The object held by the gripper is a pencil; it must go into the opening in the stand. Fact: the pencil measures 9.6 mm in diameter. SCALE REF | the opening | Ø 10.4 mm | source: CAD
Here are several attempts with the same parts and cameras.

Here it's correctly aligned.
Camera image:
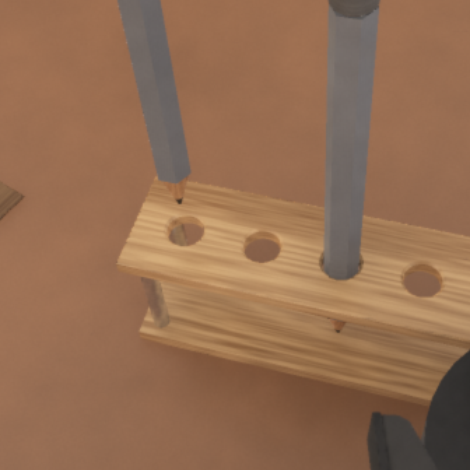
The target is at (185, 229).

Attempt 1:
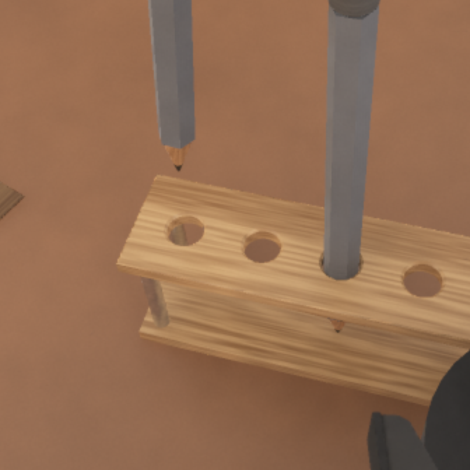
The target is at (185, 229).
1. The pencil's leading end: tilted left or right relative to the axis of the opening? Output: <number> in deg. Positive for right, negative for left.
-5
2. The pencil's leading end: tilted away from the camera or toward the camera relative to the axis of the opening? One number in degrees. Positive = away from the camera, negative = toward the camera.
2
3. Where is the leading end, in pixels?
(178, 169)
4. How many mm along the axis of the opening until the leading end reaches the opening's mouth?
20 mm

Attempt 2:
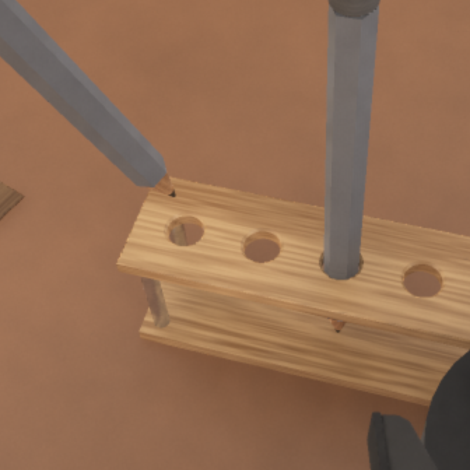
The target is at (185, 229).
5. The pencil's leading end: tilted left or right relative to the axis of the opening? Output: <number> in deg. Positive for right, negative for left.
19
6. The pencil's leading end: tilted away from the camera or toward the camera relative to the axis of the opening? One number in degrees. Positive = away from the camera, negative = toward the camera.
6
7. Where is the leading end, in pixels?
(174, 195)
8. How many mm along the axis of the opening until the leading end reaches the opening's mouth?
17 mm

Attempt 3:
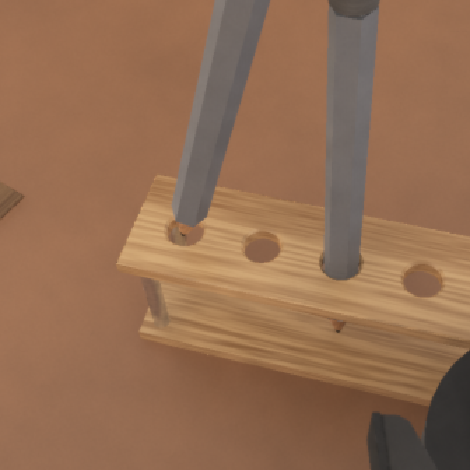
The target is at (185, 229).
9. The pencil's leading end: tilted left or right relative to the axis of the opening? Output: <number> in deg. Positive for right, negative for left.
-12
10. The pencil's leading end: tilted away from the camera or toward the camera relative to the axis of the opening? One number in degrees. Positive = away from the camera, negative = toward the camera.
11
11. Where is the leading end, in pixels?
(183, 235)
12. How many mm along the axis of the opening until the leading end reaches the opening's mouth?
1 mm

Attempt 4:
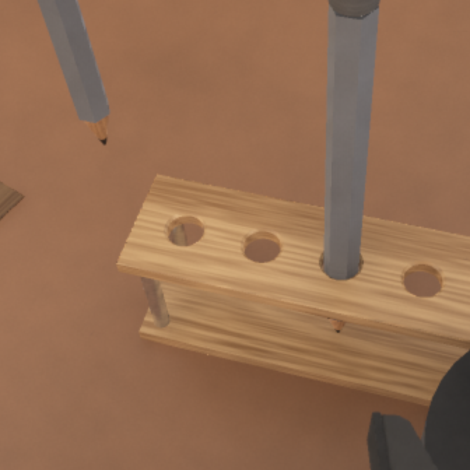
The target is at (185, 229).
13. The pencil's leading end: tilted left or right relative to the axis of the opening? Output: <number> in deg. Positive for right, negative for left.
1
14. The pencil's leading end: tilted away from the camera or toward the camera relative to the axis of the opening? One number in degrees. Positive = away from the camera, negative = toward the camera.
0
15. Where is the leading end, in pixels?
(104, 143)
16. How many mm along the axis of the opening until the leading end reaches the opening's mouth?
9 mm

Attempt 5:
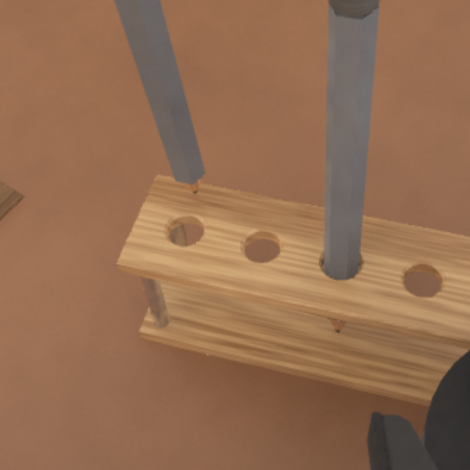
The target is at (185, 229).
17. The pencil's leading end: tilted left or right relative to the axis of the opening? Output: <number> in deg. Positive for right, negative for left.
3
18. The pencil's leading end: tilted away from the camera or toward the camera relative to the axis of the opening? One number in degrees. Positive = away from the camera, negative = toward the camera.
12
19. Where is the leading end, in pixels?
(195, 192)
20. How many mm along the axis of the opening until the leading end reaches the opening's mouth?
1 mm

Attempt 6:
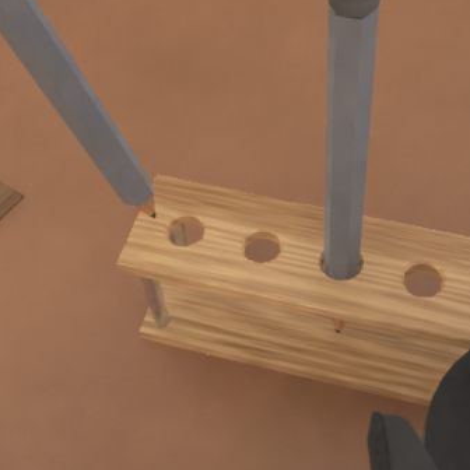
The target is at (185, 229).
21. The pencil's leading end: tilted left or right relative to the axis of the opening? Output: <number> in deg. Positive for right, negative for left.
11
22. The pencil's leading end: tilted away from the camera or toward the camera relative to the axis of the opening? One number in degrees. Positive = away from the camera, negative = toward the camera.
5
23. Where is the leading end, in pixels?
(154, 216)
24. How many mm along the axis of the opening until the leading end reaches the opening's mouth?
0 mm

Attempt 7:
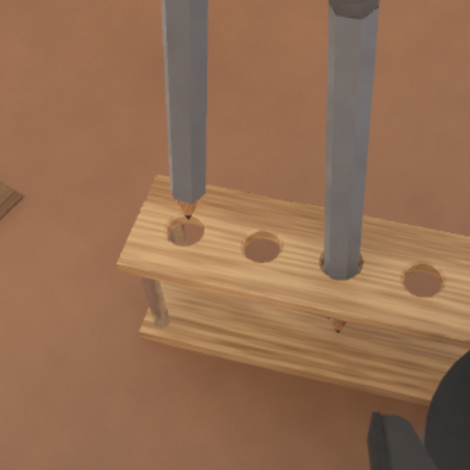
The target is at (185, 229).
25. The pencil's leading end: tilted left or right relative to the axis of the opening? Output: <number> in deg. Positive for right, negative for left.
-5
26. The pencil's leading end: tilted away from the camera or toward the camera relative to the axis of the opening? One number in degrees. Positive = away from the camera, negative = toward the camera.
5
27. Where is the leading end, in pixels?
(188, 218)
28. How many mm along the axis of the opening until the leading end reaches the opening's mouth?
6 mm
